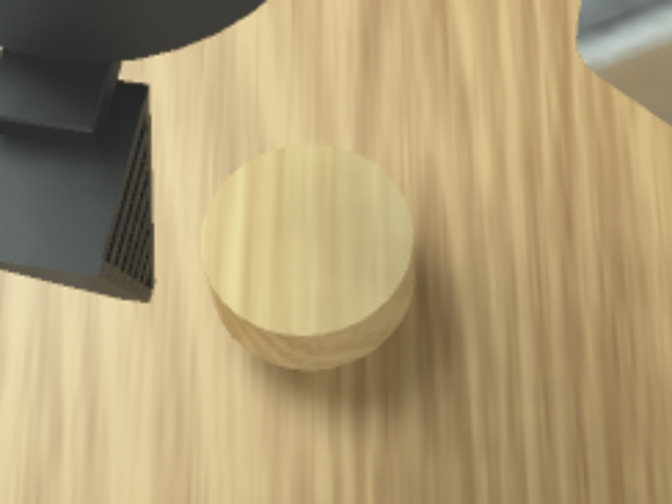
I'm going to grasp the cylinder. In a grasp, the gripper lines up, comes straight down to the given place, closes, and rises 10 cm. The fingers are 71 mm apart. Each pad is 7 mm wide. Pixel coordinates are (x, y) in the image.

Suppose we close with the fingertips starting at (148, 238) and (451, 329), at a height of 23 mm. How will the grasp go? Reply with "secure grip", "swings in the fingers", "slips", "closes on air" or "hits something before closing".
closes on air
